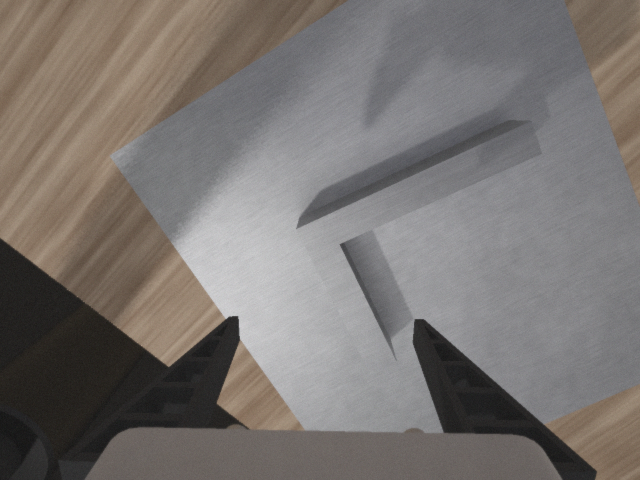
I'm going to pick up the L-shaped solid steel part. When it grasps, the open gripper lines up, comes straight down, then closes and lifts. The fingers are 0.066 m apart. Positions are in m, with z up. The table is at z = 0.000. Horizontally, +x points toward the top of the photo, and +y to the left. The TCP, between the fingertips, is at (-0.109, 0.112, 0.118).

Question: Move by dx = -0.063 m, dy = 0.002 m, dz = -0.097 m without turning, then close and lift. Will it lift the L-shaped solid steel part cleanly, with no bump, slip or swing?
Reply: No

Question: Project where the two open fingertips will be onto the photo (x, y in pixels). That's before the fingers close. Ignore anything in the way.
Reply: (272, 339) and (374, 341)
